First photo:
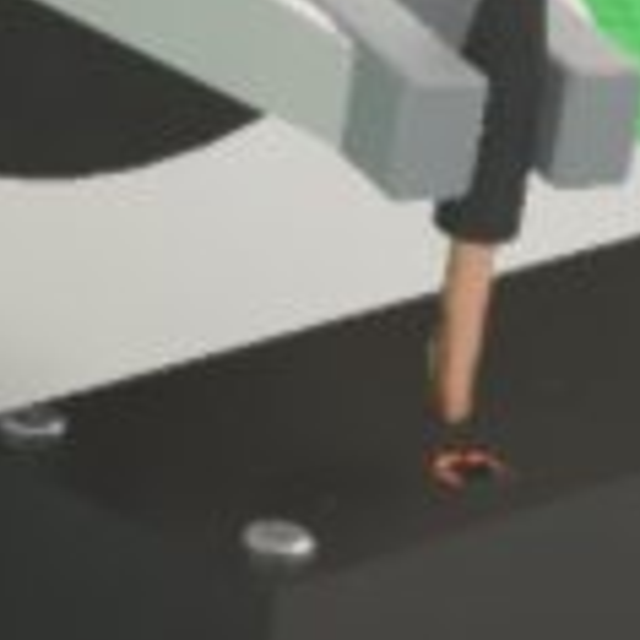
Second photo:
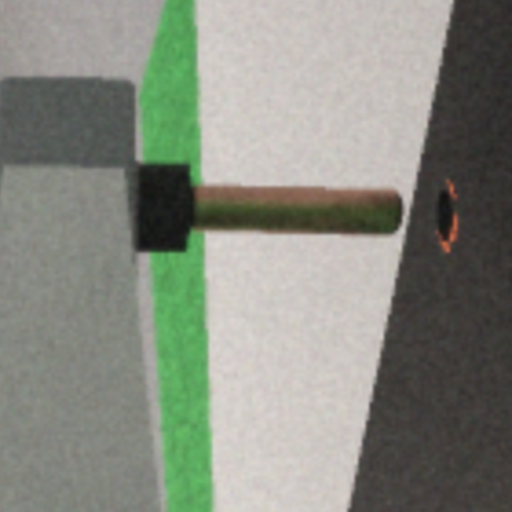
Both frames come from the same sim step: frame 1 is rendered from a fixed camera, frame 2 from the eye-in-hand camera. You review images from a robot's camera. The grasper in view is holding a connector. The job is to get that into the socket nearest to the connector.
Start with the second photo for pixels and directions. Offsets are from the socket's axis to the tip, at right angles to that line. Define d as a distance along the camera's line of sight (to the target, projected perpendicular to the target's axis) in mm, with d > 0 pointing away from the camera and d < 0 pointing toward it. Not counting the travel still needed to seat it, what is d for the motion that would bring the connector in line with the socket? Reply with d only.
3.1

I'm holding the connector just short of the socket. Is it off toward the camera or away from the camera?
It's off toward the camera.

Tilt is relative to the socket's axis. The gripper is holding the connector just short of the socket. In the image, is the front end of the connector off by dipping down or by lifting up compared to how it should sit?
down

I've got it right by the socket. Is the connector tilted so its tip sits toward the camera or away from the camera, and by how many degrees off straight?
Tip toward the camera, 3°

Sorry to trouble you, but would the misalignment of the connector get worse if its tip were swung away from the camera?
No
